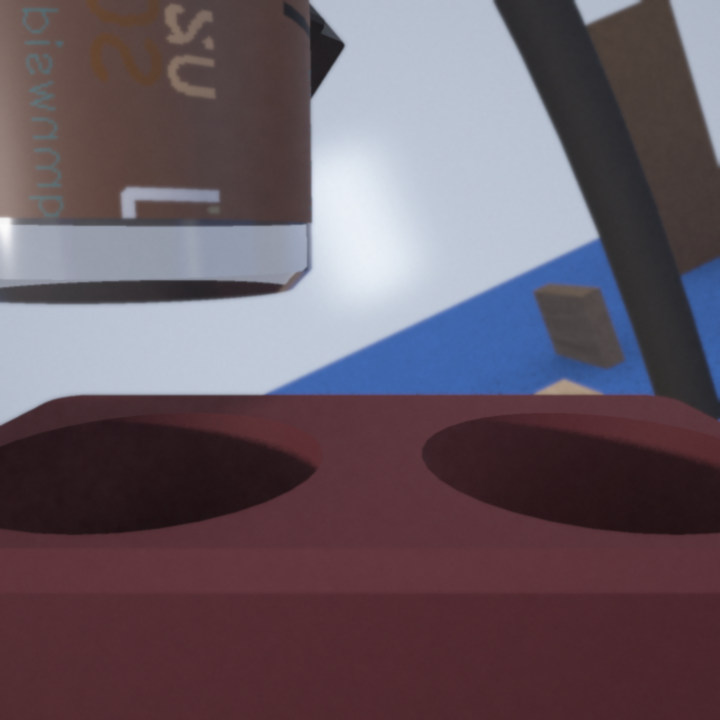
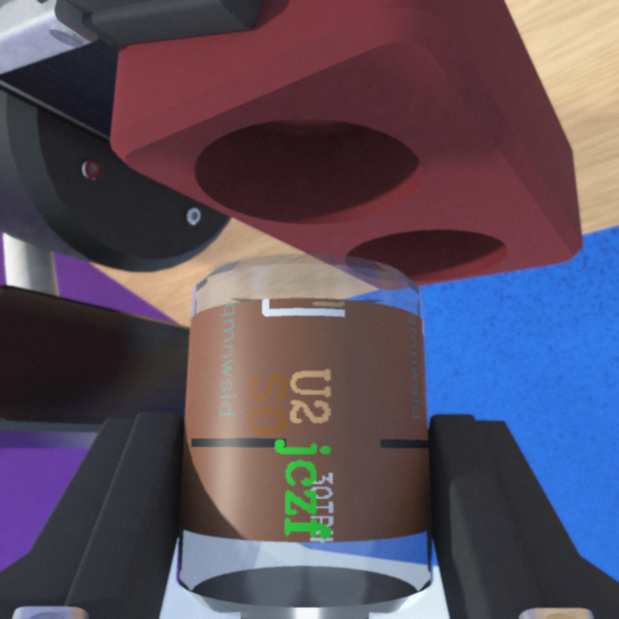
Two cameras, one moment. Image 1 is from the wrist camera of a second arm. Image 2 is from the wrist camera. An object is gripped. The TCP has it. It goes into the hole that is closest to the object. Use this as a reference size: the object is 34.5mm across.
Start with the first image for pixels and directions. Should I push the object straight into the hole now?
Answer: Yes. It's lined up and straight, so guide it straight in.
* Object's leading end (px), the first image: [138, 289]
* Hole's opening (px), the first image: [149, 458]
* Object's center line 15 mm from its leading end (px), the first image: [129, 130]
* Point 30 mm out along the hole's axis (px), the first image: [130, 157]
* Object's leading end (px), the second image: [307, 286]
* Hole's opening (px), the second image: [308, 181]
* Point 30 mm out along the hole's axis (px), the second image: [306, 367]
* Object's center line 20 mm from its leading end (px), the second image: [306, 418]
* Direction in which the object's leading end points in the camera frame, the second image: [0.01, -0.97, 0.24]
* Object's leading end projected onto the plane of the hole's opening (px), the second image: [308, 181]
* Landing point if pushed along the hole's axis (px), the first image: [149, 458]
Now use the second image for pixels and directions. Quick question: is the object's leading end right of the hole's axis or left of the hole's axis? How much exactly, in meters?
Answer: 0.0000 m
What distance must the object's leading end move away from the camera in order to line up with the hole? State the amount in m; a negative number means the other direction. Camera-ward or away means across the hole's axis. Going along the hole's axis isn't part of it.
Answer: 0.0000
